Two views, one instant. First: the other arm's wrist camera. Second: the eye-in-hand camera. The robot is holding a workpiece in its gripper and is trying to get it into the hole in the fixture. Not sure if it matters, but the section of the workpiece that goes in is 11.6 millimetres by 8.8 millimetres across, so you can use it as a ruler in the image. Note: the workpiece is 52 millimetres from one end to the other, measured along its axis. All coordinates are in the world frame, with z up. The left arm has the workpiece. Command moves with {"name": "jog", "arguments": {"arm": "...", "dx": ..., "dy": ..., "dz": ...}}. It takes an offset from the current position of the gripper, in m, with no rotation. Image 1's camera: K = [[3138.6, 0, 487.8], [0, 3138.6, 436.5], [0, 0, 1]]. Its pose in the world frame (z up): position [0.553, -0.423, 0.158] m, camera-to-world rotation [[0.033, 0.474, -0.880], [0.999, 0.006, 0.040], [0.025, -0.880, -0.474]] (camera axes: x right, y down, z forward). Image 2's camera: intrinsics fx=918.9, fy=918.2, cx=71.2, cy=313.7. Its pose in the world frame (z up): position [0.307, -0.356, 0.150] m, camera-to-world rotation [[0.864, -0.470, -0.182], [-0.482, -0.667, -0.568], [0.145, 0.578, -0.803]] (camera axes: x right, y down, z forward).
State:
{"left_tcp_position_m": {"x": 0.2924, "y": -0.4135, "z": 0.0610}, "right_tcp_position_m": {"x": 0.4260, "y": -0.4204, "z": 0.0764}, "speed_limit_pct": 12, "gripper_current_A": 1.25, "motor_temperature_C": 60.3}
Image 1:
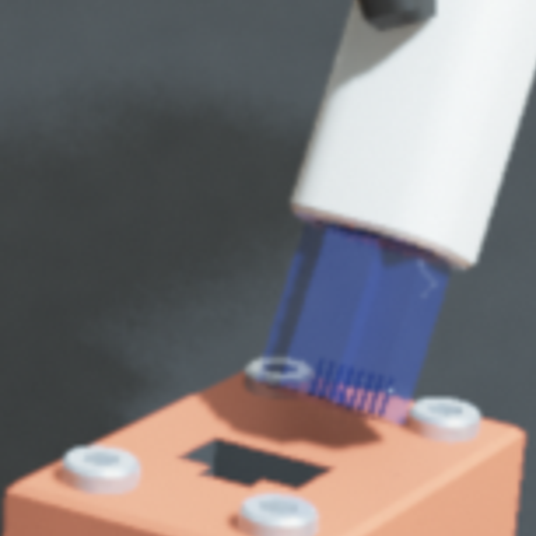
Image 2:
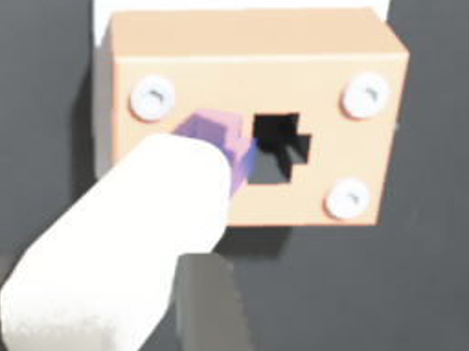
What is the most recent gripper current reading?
1.25 A

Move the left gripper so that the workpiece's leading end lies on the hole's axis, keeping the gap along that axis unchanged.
{"name": "jog", "arguments": {"arm": "left", "dx": 0.0065, "dy": -0.0058, "dz": 0.0014}}
